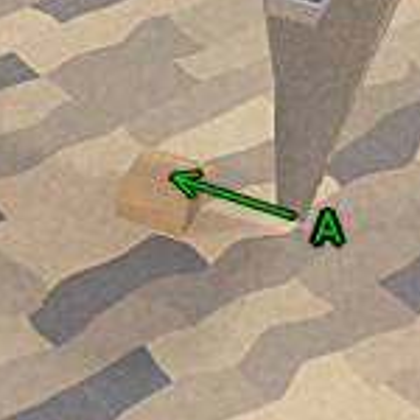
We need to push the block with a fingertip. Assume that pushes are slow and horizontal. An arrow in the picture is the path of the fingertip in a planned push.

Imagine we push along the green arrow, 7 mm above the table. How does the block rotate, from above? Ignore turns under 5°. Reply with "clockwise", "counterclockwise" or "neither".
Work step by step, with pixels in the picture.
The push goes from (291, 215) to (174, 177).
In the picture, it goes mostly left.
The center of mass is at (163, 191). Projected to the push's height, it's at (164, 187).
The push's line passes above the center of mass.
Pushing left, above the center of mass, turns it counterclockwise.
Answer: counterclockwise
